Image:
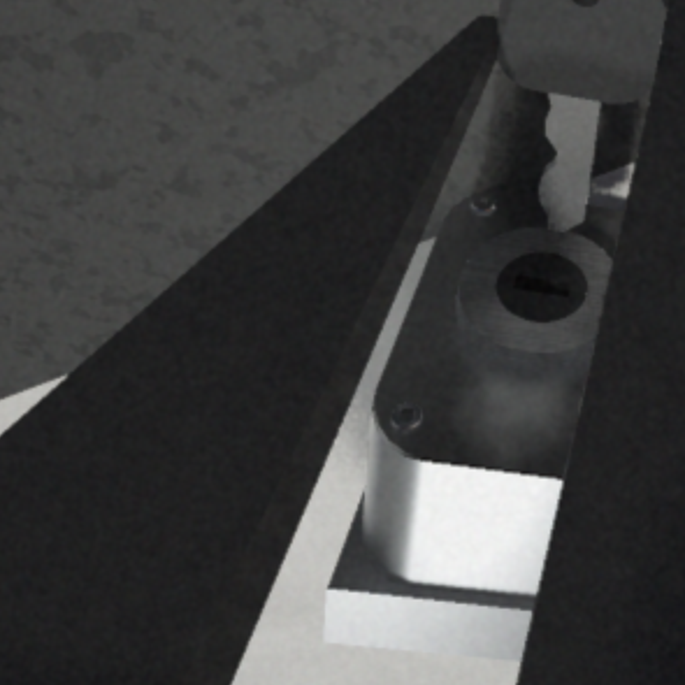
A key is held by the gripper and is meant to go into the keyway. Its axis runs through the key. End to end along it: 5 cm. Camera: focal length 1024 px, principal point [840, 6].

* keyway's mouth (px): [542, 286]
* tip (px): [557, 225]
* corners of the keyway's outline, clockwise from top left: [516, 274], [571, 284], [568, 297], [512, 288]
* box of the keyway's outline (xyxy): [512, 274, 571, 297]
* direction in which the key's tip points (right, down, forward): [-0.23, 0.83, 0.51]
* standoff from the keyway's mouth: 7.3 mm
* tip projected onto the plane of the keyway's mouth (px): [550, 256]
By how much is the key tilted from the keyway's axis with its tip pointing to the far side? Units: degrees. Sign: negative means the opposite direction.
-1
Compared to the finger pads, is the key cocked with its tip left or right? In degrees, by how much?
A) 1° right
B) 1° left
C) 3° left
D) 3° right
D
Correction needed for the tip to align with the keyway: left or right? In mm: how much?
0.4 mm left
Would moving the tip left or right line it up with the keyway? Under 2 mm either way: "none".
none
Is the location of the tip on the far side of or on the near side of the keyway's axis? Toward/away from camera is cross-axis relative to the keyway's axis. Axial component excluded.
far side
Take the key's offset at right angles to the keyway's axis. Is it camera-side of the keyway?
No.
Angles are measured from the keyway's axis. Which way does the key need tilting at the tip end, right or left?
Left
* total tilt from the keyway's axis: 3°
